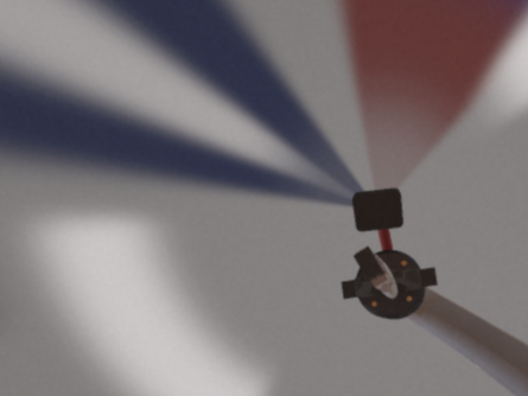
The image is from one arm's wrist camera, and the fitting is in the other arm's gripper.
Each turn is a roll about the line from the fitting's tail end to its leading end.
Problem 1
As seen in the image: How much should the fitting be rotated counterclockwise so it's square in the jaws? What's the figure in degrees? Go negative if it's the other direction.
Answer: -22.3

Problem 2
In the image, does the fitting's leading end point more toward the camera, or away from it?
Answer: toward

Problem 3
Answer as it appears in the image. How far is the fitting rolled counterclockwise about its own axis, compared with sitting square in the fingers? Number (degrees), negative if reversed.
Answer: 22.3

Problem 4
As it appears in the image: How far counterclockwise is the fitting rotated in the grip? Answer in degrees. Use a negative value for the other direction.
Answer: 22.3
